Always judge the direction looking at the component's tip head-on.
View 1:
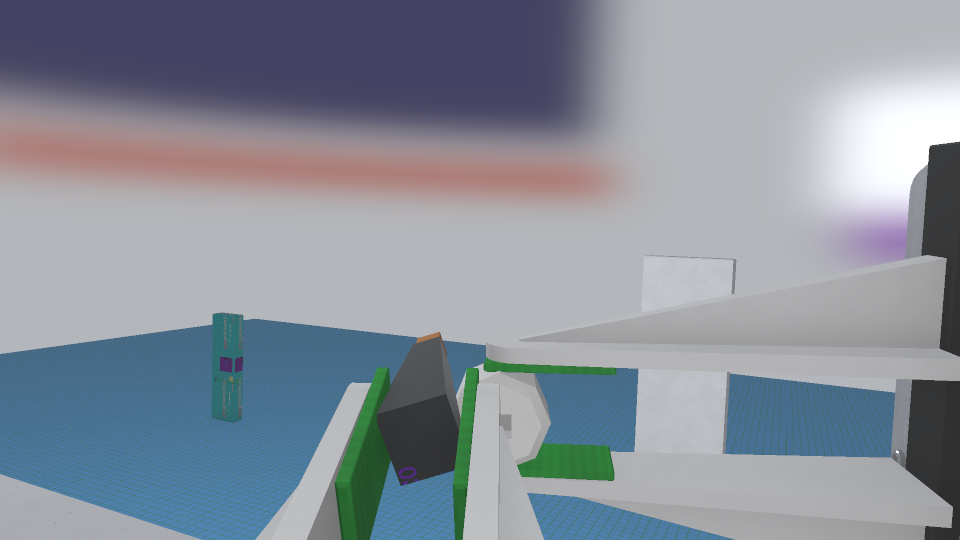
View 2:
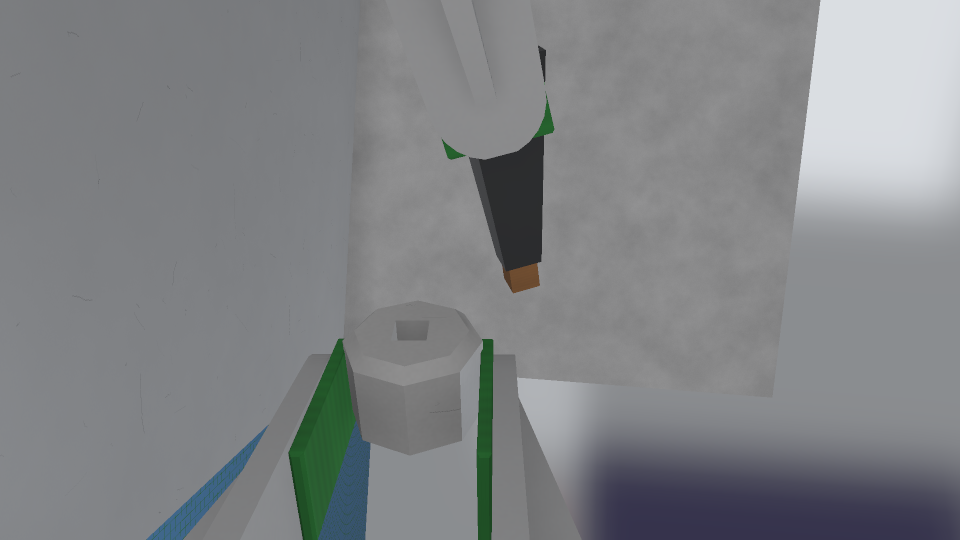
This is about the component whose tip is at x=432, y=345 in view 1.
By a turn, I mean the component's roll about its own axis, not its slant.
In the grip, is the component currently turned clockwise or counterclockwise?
clockwise
